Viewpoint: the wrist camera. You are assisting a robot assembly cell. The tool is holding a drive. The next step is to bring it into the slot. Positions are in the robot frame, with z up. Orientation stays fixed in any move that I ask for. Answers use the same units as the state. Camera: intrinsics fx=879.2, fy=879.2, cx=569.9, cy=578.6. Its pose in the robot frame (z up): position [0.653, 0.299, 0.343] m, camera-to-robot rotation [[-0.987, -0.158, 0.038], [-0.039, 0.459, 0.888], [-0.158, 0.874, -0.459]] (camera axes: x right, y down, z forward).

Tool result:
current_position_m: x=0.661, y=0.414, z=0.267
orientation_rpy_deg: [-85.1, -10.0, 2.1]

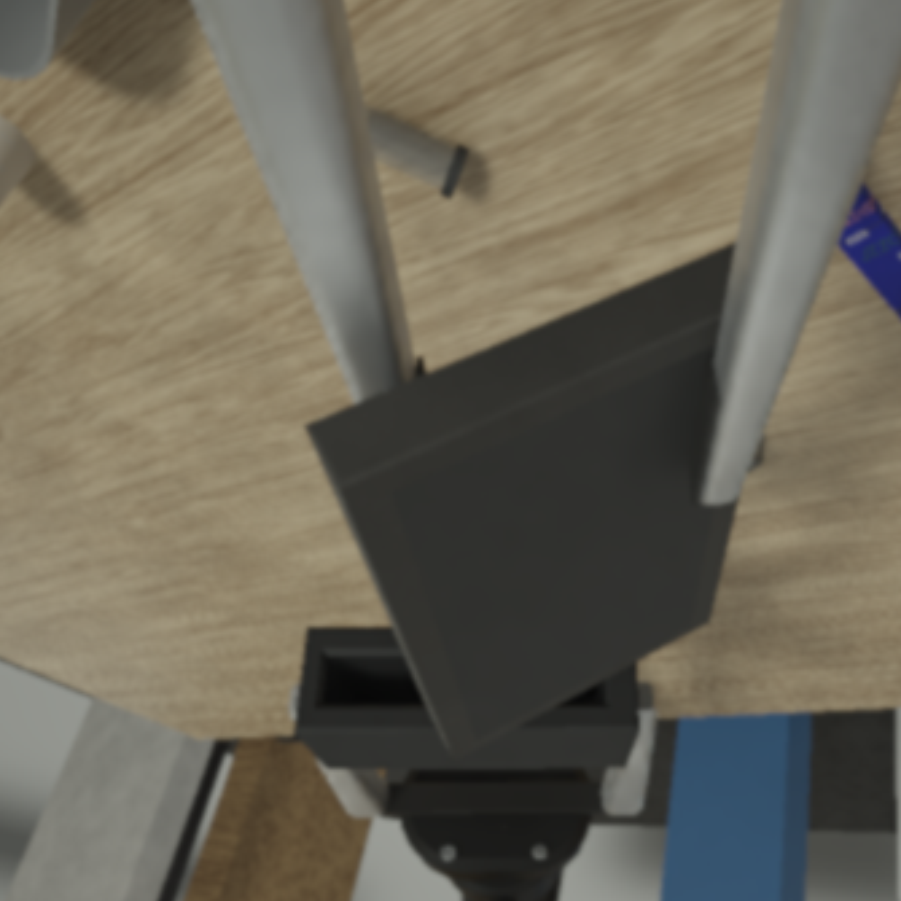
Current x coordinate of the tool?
0.661 m
